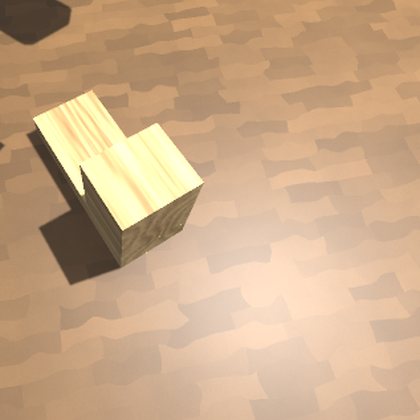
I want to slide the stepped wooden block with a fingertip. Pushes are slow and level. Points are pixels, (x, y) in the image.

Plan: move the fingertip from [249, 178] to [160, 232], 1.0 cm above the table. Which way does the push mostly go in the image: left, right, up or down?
left

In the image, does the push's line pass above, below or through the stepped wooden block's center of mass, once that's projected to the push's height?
Below it

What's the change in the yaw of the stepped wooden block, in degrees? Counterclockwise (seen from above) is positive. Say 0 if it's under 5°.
-25
